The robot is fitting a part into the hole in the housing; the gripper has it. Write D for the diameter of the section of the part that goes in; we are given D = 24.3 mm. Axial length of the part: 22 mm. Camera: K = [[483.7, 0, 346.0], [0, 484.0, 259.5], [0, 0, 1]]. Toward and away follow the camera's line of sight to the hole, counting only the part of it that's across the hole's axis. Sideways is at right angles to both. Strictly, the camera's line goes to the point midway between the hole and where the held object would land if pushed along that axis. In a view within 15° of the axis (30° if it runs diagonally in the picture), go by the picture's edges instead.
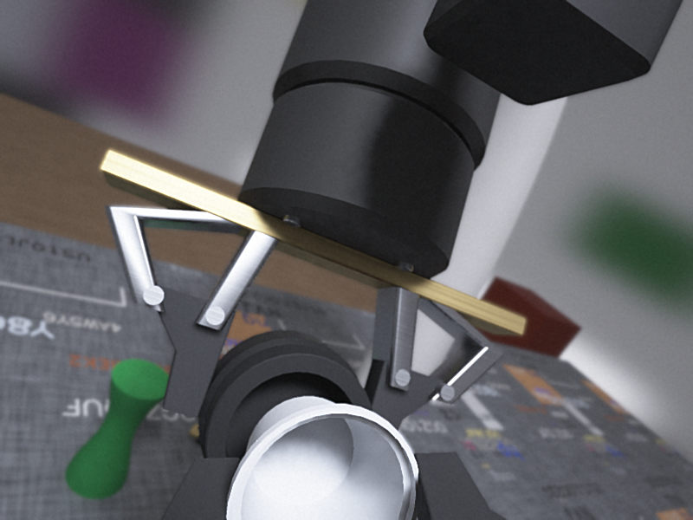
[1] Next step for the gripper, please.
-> It's lined up and straight, so guide it straight in.
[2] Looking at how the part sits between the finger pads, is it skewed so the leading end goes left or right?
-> left
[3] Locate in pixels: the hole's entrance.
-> [294, 438]
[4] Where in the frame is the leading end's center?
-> [303, 452]
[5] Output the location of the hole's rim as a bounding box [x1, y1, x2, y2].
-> [225, 372, 358, 504]
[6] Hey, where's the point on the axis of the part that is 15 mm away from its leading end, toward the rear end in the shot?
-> [319, 486]
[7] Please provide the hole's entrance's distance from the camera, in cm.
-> 12.3 cm
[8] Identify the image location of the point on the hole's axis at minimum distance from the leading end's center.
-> [303, 458]
